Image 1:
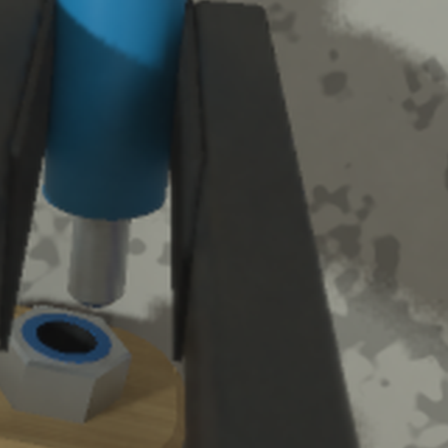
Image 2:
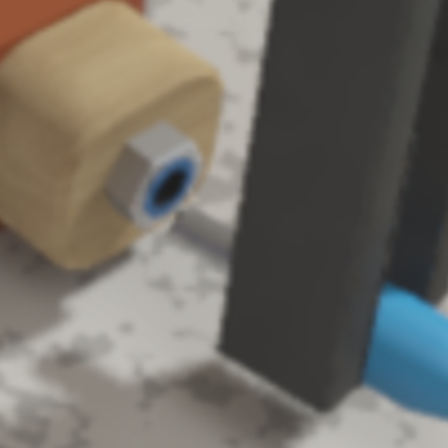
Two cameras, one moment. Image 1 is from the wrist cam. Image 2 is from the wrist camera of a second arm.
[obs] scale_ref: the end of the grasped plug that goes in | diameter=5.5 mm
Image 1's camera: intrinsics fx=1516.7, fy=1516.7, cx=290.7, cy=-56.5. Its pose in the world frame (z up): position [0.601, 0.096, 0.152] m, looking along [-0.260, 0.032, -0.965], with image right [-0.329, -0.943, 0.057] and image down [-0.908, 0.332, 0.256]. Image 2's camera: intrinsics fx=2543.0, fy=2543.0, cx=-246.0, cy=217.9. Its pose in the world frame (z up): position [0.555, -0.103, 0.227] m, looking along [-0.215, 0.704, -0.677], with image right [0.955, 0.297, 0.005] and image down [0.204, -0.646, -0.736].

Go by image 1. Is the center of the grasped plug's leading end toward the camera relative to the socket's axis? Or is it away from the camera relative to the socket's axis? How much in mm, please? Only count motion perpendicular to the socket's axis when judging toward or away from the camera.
away, 2 mm

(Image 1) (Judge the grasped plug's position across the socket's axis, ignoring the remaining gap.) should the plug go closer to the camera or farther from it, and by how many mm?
closer to the camera, 2 mm

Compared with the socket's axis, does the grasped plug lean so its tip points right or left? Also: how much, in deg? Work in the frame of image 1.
right, 9°

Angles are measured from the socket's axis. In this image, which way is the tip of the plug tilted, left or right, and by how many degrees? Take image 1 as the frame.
Right, 9 degrees

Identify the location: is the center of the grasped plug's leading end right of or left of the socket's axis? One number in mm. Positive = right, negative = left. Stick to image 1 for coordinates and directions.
2

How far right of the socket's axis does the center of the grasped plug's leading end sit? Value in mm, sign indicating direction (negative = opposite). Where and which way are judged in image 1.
2

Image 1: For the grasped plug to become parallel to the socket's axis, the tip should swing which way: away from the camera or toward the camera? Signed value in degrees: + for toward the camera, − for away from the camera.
1

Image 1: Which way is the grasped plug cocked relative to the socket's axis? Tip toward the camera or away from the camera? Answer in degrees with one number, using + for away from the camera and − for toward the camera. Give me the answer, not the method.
1
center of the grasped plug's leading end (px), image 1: (95, 297)
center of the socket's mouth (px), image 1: (66, 337)
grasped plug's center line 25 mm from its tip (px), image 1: (116, 54)
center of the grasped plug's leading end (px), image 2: (177, 223)
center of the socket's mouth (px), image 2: (169, 188)
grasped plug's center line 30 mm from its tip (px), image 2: (389, 342)
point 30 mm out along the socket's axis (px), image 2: (355, 324)
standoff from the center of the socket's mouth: 4 mm
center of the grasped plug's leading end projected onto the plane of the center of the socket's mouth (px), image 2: (157, 207)
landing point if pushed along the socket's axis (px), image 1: (87, 329)

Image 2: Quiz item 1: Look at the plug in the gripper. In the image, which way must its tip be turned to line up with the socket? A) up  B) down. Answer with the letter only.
A

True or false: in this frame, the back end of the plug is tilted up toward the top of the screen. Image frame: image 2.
True
